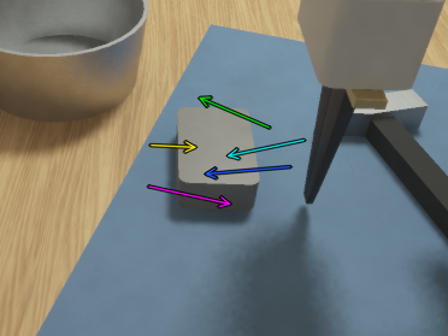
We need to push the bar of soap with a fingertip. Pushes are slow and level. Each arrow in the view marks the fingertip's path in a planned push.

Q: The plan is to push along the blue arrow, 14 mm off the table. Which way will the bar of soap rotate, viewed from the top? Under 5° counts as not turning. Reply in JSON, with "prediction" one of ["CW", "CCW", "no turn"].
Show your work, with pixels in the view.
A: The push goes from (290, 166) to (206, 174).
In the view, it goes mostly left.
The center of mass is at (214, 155).
The push's line passes below the center of mass.
Pushing left, below the center of mass, turns it clockwise.
Answer: {"prediction": "CW"}
